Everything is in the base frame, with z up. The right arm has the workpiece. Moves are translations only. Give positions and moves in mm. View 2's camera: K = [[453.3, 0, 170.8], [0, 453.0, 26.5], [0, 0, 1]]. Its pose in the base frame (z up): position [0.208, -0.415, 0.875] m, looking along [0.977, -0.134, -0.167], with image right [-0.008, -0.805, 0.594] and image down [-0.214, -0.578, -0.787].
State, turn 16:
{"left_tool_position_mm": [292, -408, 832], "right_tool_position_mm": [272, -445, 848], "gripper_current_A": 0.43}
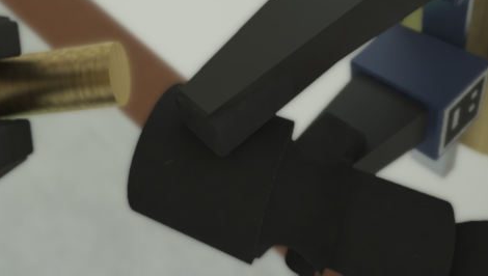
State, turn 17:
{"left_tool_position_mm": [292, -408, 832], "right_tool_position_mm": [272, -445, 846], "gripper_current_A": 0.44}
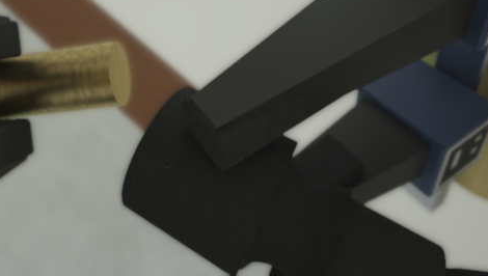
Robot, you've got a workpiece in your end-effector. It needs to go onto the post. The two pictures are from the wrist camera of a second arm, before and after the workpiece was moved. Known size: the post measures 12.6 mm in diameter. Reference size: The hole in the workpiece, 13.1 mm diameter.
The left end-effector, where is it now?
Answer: [292, -408, 832]

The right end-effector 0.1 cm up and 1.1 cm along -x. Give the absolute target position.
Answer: [261, -445, 847]

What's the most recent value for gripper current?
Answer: 0.44 A
